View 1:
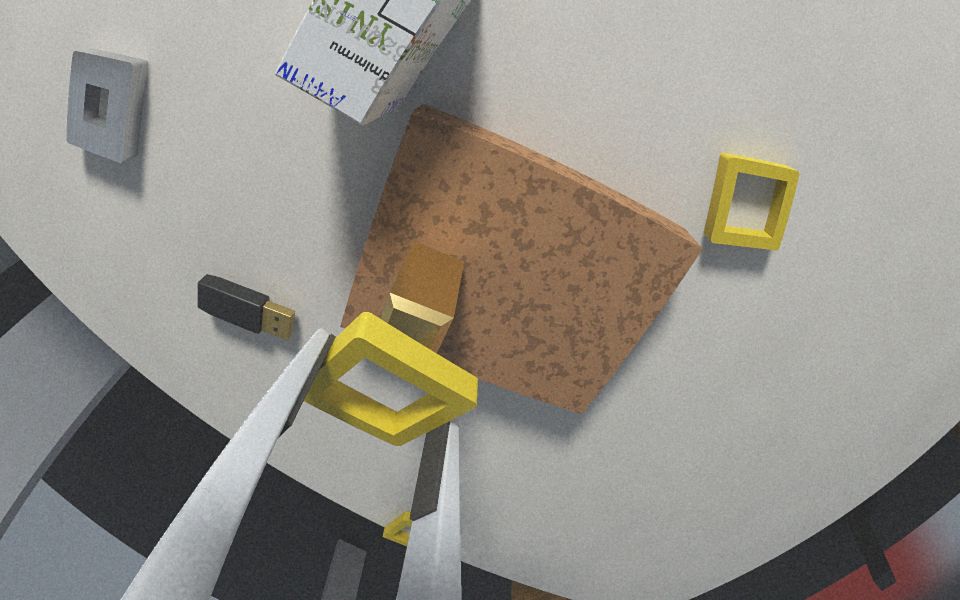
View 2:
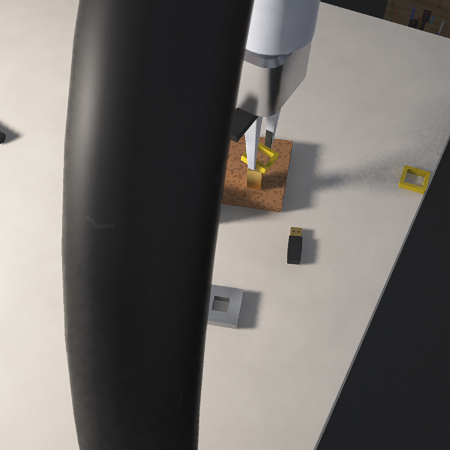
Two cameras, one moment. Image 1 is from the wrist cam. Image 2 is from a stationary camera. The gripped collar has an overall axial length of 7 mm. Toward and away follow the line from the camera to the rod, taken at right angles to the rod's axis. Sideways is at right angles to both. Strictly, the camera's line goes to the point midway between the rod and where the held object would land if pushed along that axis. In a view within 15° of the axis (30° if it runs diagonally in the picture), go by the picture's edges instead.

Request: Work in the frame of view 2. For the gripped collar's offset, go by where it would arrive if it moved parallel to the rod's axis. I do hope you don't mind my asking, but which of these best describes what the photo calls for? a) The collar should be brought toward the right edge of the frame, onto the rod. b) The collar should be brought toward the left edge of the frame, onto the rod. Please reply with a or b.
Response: b

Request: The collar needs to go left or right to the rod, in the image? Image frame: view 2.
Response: Left

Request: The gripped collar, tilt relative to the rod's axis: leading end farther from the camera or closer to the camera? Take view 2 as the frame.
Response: closer

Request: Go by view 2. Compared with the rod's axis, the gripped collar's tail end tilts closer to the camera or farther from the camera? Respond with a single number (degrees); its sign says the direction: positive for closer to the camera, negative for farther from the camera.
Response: -4.0

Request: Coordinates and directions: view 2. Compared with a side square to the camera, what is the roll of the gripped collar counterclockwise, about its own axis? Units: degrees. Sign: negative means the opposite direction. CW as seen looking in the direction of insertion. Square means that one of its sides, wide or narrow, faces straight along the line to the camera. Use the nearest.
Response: -16.0

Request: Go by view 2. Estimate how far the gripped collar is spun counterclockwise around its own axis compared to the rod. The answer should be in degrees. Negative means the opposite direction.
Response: -20.7

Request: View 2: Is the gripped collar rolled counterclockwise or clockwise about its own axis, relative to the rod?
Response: clockwise

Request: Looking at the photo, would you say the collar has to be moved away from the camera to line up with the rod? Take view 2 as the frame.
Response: Yes

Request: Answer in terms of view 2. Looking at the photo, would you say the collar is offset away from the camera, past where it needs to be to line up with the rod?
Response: No

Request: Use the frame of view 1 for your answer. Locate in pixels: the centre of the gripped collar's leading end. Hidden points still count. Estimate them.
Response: (385,376)

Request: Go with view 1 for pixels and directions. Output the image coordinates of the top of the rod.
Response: (409,335)

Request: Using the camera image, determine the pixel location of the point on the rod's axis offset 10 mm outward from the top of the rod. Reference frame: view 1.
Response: (401,363)

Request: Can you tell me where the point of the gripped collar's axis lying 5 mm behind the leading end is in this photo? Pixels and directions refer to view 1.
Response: (381,395)

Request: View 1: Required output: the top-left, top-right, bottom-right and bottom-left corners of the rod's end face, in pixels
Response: (393,307), (441,326), (424,361), (379,344)

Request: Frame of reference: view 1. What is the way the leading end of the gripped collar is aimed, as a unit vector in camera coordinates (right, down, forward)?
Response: [0.04, -0.69, 0.72]

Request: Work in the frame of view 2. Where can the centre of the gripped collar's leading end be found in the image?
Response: (259,159)

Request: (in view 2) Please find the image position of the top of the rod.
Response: (255,164)

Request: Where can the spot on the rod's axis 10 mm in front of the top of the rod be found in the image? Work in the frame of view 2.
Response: (255,157)

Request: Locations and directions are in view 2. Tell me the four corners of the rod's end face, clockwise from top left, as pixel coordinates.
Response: (251,159), (261,160), (260,169), (249,167)

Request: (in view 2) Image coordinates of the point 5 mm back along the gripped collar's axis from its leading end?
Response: (260,155)

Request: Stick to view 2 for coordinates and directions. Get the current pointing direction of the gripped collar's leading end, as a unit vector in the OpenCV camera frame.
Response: [-0.19, 0.59, 0.78]

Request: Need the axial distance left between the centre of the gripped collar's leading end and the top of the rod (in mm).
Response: 11.1 mm

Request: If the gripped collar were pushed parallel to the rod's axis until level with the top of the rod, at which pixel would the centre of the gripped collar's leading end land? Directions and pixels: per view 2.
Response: (259,166)

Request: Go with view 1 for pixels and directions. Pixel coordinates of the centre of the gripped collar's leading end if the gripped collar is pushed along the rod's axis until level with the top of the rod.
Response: (396,345)
